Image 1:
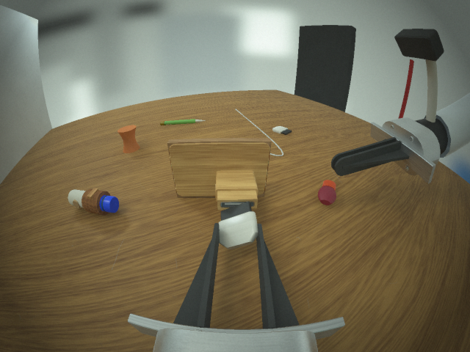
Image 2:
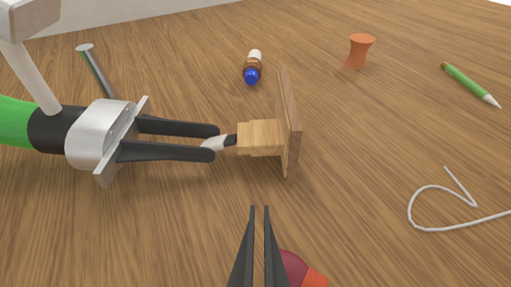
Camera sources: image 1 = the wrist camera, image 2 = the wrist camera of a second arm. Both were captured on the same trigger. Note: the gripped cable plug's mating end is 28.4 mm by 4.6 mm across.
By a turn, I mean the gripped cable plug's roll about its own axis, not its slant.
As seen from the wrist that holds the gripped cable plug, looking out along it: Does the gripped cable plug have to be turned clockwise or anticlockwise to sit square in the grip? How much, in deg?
clockwise, 26 degrees
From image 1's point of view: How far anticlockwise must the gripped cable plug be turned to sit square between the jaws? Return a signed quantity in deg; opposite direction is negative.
-26
